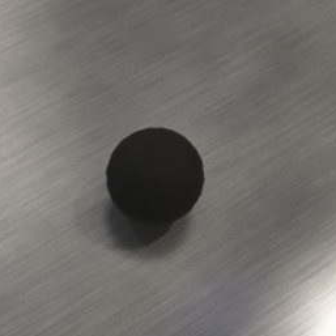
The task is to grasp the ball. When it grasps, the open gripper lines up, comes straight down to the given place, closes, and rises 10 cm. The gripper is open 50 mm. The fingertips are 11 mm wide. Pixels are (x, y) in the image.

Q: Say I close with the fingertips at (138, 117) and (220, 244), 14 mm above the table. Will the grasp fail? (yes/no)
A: no
